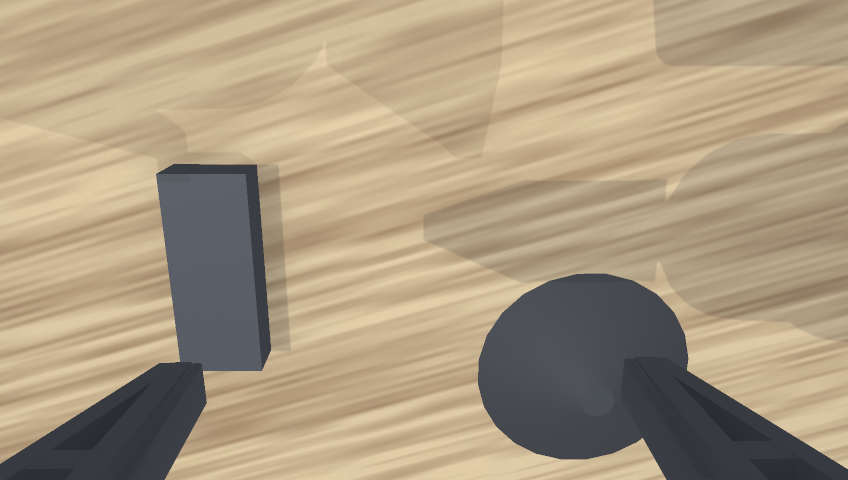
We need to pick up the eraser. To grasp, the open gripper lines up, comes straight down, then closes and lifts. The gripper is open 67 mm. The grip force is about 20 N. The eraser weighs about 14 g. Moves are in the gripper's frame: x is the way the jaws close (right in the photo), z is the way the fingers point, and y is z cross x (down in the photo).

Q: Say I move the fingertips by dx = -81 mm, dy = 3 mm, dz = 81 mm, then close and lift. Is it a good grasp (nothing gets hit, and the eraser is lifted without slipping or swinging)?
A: No

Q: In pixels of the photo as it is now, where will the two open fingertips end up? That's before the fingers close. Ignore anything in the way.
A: (3, 243) and (243, 241)

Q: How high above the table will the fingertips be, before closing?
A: 6 mm

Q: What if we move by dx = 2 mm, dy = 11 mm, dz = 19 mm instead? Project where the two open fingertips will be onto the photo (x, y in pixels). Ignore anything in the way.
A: (252, 378) and (595, 374)

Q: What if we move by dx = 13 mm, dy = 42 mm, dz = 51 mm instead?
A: (335, 420) and (594, 417)

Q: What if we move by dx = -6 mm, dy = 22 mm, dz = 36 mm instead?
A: (238, 383) and (535, 379)

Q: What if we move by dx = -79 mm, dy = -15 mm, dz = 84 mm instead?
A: (6, 176) and (250, 175)

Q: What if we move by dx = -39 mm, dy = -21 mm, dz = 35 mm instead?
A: (51, 200) and (385, 198)

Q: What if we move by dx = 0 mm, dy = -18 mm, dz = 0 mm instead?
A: (192, 276) and (633, 272)
